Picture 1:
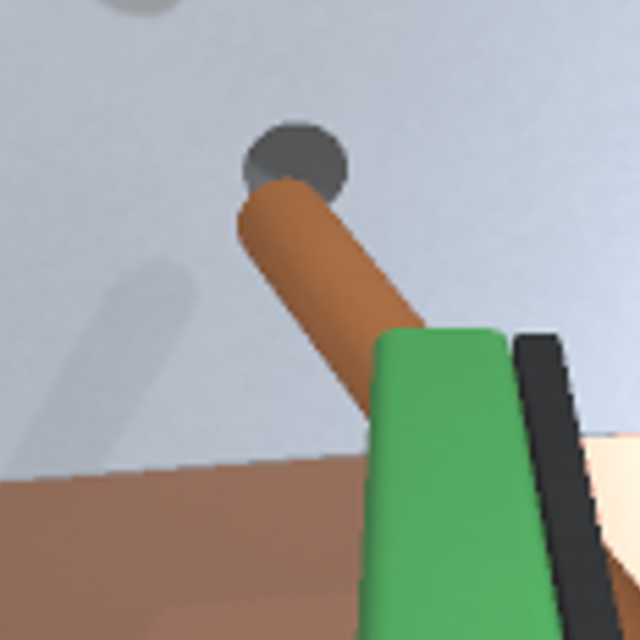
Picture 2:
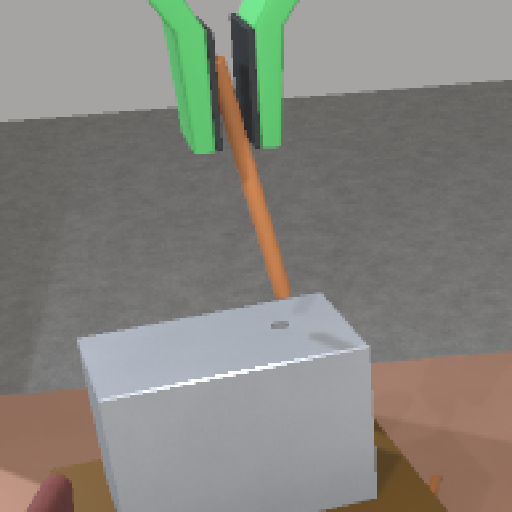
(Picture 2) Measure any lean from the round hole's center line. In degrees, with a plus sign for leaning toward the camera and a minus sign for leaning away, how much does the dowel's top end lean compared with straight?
+9°
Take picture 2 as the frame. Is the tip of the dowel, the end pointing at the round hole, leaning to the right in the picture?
Yes
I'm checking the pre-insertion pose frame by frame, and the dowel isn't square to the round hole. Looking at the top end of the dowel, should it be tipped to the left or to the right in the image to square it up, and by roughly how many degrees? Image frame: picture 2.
To the right, about 10°
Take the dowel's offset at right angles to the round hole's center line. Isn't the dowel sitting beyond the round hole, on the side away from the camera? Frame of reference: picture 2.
No
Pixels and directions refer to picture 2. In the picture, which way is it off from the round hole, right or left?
right
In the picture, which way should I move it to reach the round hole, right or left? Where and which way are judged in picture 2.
left
